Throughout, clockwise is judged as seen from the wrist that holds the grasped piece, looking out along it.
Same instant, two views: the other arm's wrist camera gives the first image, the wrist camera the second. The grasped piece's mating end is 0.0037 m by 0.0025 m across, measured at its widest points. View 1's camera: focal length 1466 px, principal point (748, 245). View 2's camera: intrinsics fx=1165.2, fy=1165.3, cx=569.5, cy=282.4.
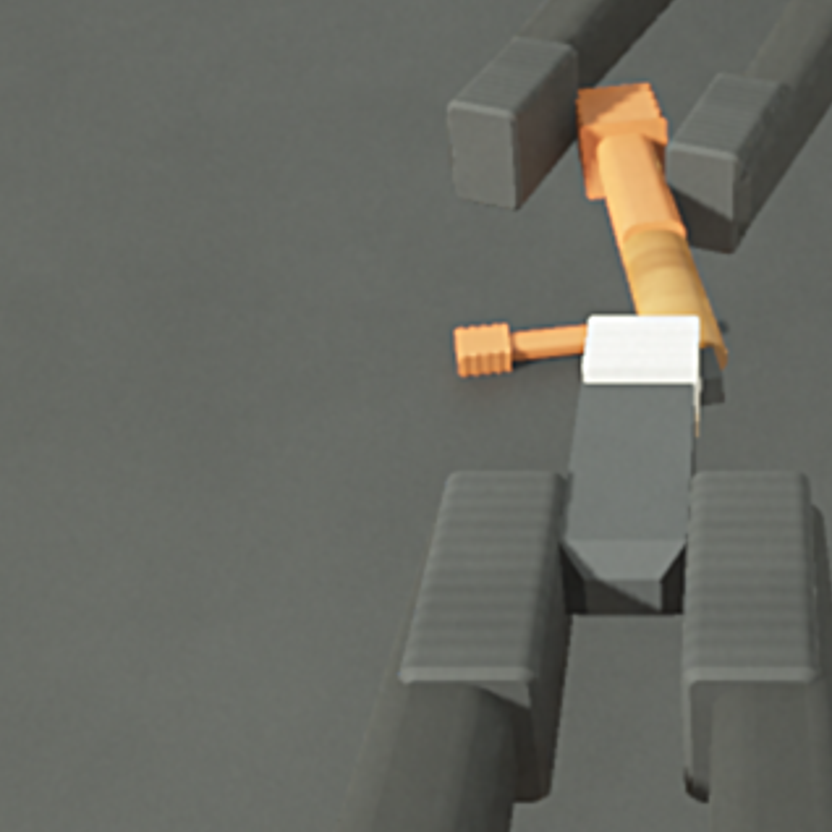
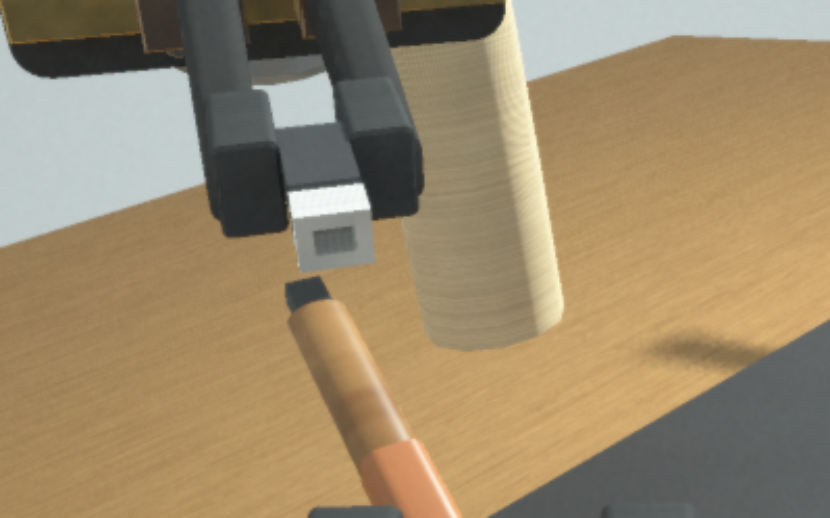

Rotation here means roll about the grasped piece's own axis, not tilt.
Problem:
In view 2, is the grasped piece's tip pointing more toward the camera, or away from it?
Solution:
away

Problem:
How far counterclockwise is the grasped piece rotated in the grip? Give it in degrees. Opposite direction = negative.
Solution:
-8
